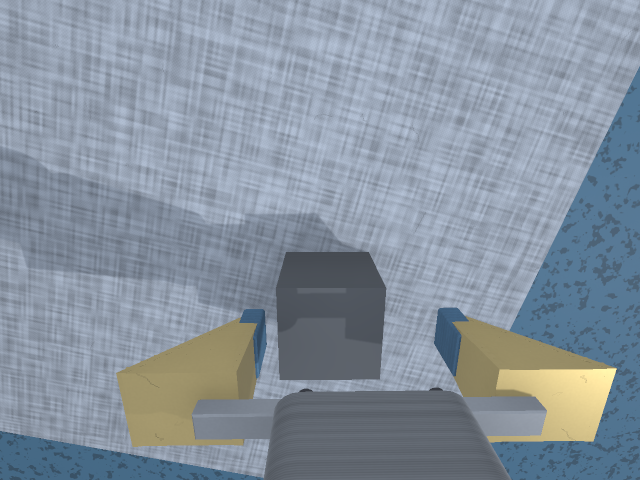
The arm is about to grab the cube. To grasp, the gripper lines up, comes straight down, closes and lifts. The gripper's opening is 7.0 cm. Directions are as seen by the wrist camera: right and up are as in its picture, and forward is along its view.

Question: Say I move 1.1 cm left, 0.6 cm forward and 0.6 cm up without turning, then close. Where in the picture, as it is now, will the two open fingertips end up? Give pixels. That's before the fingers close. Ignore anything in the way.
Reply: (243, 310) and (405, 309)

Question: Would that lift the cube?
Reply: Yes.

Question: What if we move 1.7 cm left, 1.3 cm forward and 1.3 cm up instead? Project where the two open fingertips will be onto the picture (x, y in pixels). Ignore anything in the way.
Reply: (232, 291) and (386, 290)

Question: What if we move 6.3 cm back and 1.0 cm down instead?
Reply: (216, 453) and (540, 449)

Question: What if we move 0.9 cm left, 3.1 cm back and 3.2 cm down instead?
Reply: (222, 454) and (442, 451)

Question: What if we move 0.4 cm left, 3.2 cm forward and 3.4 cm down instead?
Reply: (268, 378) and (404, 376)
